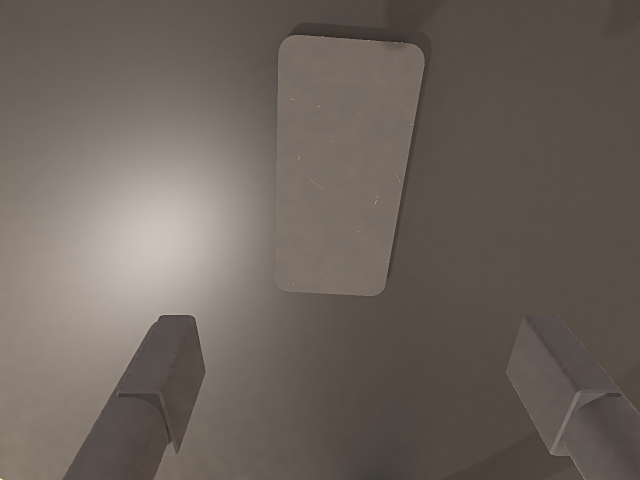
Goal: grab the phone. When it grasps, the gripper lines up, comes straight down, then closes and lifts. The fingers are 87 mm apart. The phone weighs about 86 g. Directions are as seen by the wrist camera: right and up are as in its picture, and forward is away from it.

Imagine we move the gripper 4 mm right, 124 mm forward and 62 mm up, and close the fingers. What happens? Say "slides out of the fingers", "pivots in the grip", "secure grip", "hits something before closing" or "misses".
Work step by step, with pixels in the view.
Open fingertips: (270, 186) and (415, 186)
Their height above the table: 6 mm
Way in: clear.
The fingers overlap it by 3 mm from their tips.
Width at the pads: 75 mm
Once gripped, the pads press on it head-on.
Weight: about 86 g
Center of mass: (339, 184), 1 mm horizontally from the middle of where it's gripped
The pads can hold that.
Answer: secure grip

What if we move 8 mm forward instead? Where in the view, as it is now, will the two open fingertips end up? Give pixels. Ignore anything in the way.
(209, 338) and (499, 337)

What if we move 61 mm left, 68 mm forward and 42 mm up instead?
(113, 211) and (304, 211)

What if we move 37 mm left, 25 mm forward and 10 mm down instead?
(115, 353) and (368, 353)

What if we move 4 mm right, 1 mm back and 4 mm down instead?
(215, 361) and (529, 360)

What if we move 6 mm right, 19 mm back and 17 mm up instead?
(200, 295) and (577, 295)

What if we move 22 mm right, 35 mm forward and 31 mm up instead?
(290, 235) and (525, 234)
